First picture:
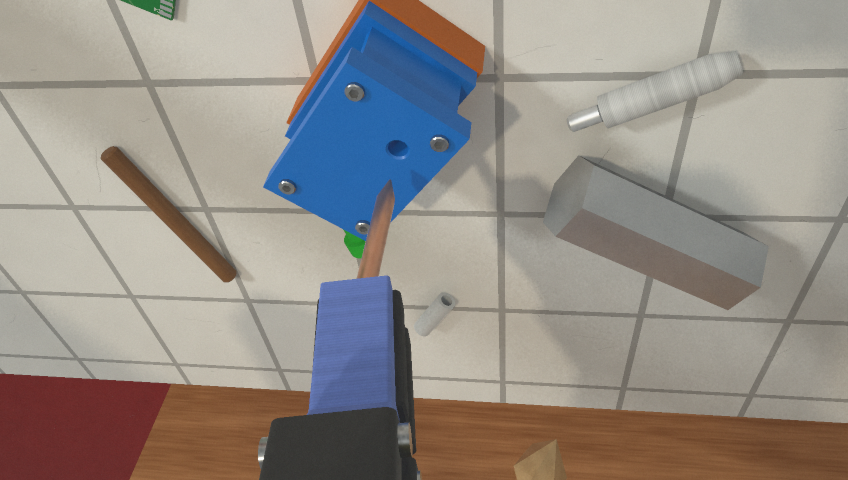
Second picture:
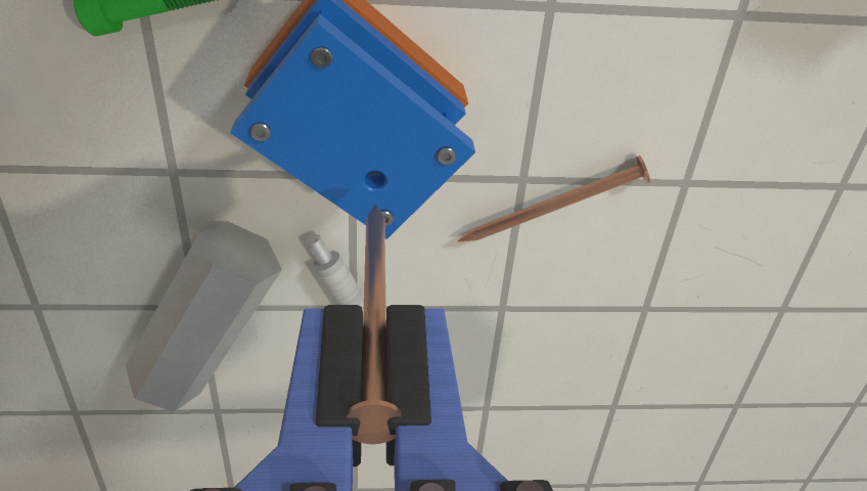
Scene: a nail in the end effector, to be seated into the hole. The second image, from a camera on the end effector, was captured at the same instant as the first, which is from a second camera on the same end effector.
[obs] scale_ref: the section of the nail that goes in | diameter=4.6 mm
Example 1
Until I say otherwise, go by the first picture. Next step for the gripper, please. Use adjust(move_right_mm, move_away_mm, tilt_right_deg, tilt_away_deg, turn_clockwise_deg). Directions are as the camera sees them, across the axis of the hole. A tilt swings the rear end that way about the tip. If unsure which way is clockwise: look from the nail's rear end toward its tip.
adjust(0.1, 0.1, 0, 0, 0)

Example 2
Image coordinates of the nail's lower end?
[390, 180]

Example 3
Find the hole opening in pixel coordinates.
[397, 149]

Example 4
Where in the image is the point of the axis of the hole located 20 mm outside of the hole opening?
[385, 202]

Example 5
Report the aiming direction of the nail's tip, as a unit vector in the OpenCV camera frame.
[0.12, -0.72, 0.68]

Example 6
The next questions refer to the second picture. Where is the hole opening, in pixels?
[375, 180]

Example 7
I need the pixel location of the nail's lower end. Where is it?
[375, 205]

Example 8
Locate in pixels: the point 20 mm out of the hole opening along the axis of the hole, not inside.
[374, 222]

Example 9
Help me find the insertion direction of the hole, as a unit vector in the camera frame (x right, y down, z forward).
[-0.07, -0.58, 0.81]

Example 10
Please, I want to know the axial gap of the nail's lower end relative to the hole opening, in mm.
12

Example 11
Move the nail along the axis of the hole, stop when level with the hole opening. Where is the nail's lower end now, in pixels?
[375, 180]

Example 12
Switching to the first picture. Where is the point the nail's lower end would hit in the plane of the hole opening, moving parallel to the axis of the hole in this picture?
[397, 149]
